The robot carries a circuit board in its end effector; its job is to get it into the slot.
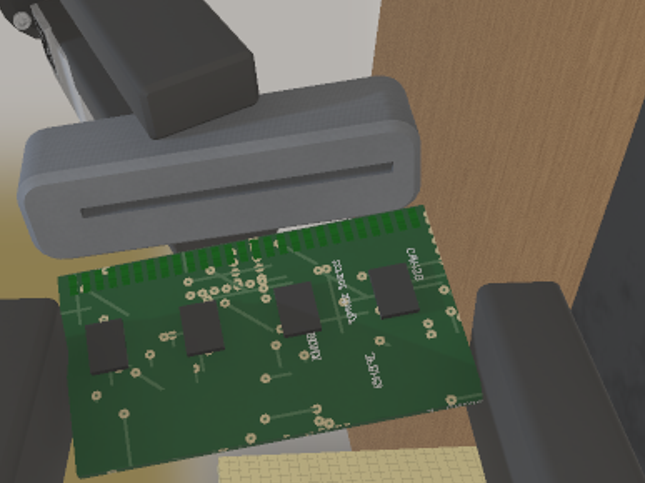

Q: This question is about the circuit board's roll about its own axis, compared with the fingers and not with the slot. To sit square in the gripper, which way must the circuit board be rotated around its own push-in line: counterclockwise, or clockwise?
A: It must be rotated clockwise, by 3 degrees.
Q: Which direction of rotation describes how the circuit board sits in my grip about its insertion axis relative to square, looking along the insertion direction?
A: Counterclockwise
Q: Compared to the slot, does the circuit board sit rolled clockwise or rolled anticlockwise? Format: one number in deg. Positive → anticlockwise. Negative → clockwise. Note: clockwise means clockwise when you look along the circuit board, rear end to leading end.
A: -1
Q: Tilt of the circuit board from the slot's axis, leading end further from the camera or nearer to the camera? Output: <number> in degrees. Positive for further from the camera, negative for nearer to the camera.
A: -16
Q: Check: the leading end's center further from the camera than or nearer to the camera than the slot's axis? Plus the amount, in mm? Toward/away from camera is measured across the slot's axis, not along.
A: nearer, 11.8 mm
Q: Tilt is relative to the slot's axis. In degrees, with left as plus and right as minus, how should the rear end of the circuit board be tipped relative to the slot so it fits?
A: +6°
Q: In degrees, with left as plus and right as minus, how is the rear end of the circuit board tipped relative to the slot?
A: -6°
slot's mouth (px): (235, 190)
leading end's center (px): (239, 242)
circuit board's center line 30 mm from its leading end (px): (276, 422)
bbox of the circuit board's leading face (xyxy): [62, 204, 417, 280]
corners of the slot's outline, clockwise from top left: (80, 208), (392, 161), (392, 172), (83, 218)
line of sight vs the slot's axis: 37°
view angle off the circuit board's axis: 57°
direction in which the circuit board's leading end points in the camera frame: [-0.16, -0.87, 0.47]
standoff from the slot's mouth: 28.4 mm
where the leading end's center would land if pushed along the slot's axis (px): (230, 135)
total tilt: 17°
